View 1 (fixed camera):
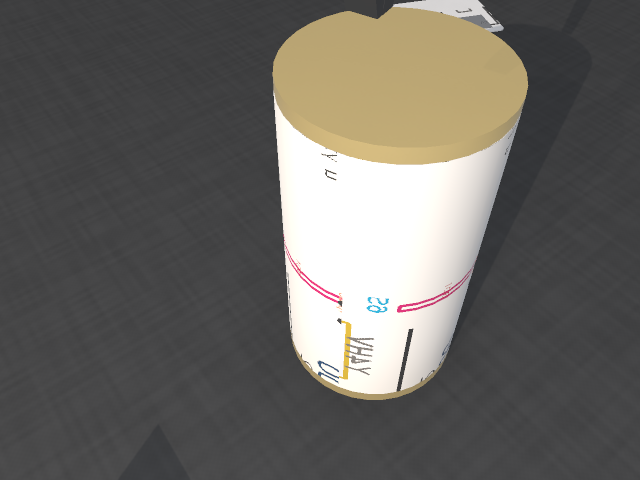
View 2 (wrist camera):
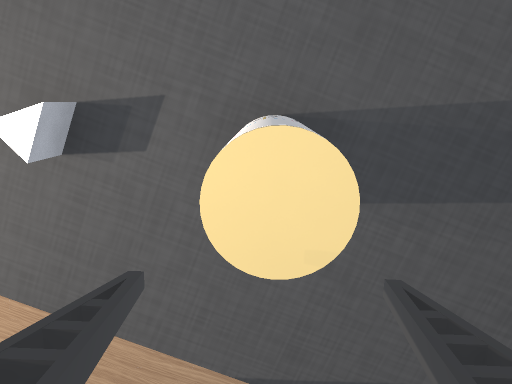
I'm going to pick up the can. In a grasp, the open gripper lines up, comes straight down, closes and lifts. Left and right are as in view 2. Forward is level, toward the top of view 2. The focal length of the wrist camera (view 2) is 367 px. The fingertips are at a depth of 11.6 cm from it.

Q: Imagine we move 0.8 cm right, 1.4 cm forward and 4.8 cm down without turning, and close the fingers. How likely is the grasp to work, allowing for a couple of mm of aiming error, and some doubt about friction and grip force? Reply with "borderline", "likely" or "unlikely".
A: likely
